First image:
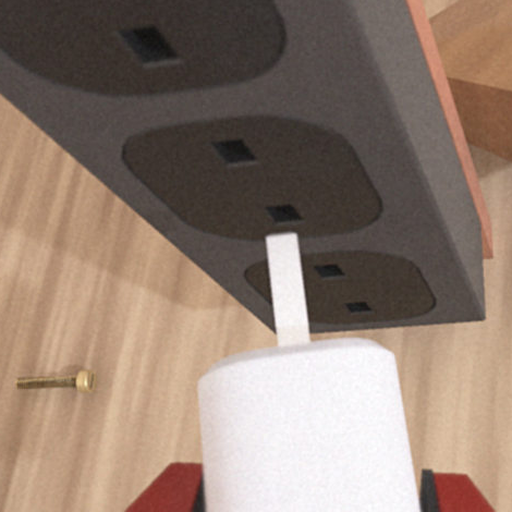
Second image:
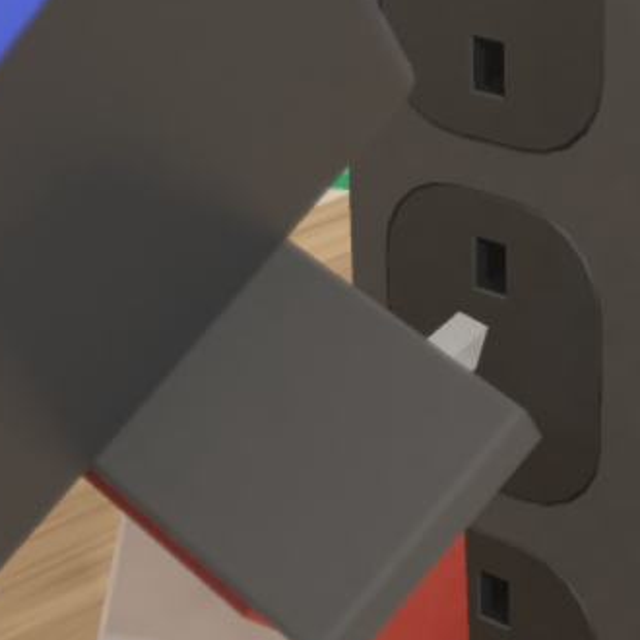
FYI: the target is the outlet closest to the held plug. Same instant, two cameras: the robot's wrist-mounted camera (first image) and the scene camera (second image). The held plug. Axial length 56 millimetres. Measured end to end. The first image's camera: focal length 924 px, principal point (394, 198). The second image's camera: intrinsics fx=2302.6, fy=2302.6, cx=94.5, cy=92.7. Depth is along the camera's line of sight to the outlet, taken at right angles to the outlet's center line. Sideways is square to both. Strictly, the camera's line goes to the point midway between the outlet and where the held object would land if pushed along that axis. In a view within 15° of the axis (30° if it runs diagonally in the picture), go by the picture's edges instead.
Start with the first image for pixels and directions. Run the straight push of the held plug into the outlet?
Not yet. Swing the held plug's tail end 9° to the left, pivoting on its leading end. Twist it 17° anticlockwise, as seen from its tail end. Shift the held plug 4.2 mm to the left and 0.9 mm nearer to the camera. Then push it straight in.
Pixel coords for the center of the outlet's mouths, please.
(260, 186)
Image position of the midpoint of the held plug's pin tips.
(283, 269)
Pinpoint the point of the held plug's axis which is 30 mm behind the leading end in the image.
(308, 475)
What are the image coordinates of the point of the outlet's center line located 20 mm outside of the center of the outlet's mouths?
(252, 311)
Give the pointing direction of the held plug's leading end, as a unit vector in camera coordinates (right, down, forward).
[-0.16, -0.90, 0.41]
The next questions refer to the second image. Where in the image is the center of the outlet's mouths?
(489, 345)
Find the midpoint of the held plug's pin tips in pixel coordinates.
(449, 407)
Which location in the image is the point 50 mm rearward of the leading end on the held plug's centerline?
(222, 612)
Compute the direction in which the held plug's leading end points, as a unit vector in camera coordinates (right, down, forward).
[0.61, -0.35, 0.71]
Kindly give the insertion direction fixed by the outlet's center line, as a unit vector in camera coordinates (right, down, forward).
[0.72, -0.28, 0.64]
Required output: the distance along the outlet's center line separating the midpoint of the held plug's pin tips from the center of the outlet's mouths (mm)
13.1 mm
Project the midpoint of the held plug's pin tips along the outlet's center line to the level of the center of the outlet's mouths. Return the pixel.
(512, 369)
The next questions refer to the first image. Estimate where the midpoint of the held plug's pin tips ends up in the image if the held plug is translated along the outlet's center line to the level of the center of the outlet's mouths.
(287, 190)
